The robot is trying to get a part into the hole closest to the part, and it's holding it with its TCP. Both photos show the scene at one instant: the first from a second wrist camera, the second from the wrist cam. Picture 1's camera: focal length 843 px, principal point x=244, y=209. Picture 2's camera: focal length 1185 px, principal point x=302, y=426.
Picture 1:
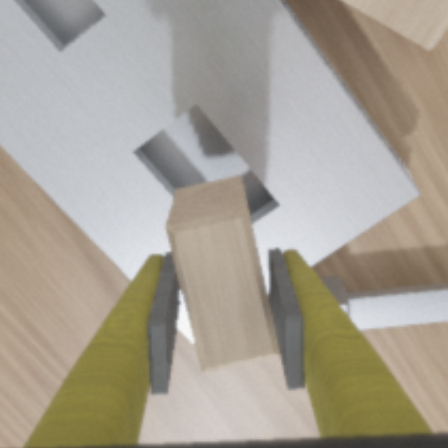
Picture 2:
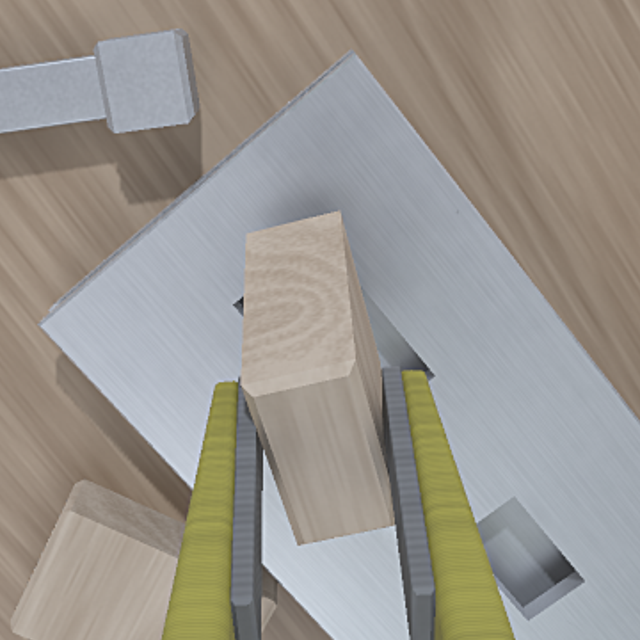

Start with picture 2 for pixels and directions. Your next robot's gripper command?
Swing the part's tail end 16° up in the image, pivoting on its leading end. Turn it 25° counterclockwise, as seen from its tail end. Move the part 3 mm right and 10 mm down in the image. Then guide it straight in.
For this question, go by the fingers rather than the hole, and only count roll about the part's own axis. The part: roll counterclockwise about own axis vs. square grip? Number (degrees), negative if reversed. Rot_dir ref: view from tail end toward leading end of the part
11
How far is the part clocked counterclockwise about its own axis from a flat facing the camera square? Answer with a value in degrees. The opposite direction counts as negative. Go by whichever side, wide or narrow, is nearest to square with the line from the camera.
11
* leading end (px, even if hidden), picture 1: x=222, y=240
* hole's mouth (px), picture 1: x=207, y=179
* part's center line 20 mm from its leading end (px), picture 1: x=223, y=263
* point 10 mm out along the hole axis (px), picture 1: x=207, y=199
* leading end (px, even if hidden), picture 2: x=315, y=295
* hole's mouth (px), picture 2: x=335, y=340
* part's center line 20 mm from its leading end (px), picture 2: x=319, y=369
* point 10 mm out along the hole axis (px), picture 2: x=337, y=359
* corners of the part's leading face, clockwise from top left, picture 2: x=256, y=235, x=333, y=216, x=370, y=351, x=298, y=367
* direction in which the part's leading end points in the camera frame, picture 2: [-0.02, -0.59, 0.80]
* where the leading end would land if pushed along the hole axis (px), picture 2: x=314, y=280
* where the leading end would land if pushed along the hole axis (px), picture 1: x=221, y=219
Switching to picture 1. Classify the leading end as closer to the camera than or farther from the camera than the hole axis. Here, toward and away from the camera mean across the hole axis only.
farther
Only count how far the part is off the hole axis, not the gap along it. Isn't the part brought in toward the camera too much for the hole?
No
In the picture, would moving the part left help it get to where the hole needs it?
Yes
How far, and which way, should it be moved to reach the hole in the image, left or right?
3 mm left
